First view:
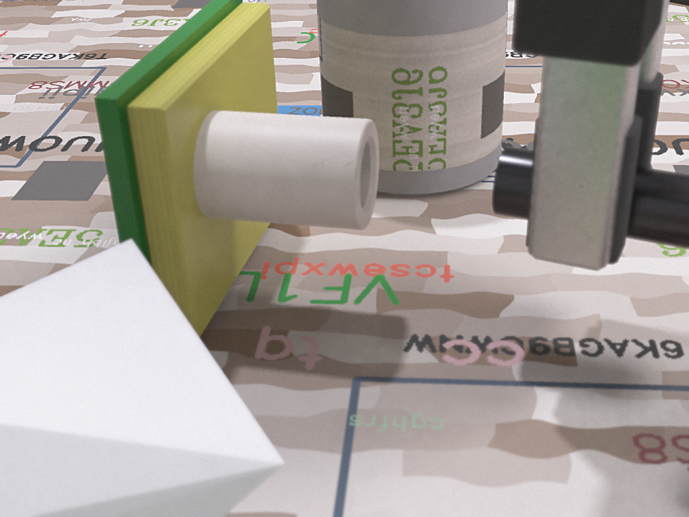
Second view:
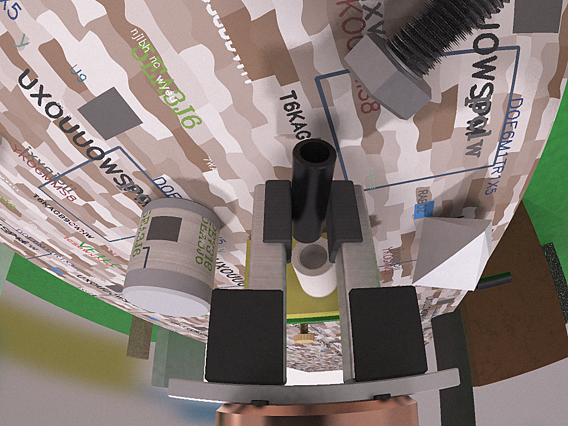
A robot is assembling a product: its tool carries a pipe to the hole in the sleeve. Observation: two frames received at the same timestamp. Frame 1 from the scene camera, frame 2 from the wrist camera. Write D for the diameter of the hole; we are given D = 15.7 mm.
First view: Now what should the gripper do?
Tilt the pipe's tail end 6° up in the image and 10° farther from the camera, pivoting on its tip. Shift the pipe 0.8 mm down in the image. Then push it straight in.
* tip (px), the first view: [502, 180]
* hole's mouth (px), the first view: [368, 175]
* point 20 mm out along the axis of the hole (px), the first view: [455, 181]
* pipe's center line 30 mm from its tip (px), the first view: [640, 203]
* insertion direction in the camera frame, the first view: [-0.97, -0.08, 0.22]
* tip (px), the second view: [306, 229]
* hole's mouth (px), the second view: [313, 255]
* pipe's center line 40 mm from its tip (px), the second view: [312, 171]
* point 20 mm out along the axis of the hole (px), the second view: [308, 238]
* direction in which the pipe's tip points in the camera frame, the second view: [0.00, 0.57, 0.82]
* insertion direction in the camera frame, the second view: [0.19, 0.55, 0.81]
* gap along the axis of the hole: 30.5 mm
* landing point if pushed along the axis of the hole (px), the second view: [313, 257]
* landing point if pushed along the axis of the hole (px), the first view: [368, 171]
